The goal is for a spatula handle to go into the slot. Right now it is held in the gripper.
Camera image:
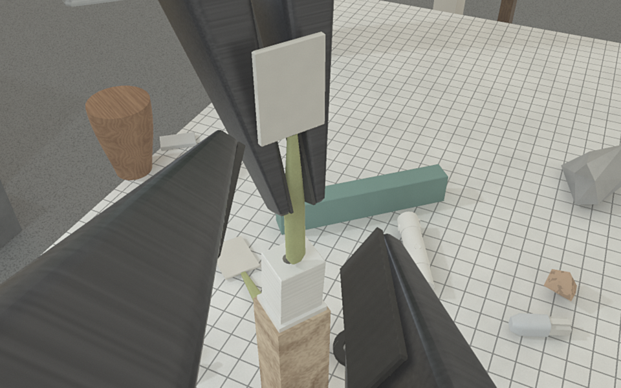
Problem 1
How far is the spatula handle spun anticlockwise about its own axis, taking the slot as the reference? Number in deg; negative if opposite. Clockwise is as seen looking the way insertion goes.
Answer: 2

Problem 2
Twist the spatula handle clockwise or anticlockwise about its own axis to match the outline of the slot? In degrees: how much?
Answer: 2° clockwise

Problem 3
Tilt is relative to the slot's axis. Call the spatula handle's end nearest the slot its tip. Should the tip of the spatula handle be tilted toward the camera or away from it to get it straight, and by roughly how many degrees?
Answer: Away from the camera, 5°

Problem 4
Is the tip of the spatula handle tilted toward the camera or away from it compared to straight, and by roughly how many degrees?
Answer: Toward the camera, 5°

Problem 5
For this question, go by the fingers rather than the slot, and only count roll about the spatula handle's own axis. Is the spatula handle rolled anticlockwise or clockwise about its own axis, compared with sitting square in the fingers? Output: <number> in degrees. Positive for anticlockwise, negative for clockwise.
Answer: 2

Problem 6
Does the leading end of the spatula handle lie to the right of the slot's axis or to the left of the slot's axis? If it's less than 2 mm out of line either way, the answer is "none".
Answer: none

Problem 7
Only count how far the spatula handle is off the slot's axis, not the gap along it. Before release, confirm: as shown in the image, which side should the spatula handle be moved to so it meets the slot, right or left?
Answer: Left

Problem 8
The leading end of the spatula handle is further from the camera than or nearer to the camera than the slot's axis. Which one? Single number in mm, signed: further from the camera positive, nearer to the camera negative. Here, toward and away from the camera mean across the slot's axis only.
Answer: -4.0

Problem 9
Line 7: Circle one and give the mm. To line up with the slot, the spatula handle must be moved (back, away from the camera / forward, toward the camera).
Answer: Back, away from the camera, 4.0 mm

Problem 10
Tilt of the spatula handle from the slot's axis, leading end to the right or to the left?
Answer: right

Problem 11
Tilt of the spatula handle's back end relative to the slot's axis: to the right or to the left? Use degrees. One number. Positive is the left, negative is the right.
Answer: 3

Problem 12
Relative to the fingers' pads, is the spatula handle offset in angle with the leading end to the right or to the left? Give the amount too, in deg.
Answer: 1° right

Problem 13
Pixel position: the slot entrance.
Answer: [293, 256]

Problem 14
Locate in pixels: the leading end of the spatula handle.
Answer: [295, 260]

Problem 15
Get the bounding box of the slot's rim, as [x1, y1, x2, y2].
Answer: [282, 249, 304, 264]

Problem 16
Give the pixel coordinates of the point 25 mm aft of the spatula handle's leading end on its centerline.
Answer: [294, 221]

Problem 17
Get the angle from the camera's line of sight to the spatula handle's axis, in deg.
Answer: 45

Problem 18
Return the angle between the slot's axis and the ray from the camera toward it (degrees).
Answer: 40

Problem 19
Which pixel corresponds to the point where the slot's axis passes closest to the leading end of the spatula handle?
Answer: [293, 254]

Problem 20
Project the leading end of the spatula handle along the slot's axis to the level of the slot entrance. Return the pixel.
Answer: [295, 263]

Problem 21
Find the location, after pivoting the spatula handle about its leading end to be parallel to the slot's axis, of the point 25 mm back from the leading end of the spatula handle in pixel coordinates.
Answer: [297, 225]
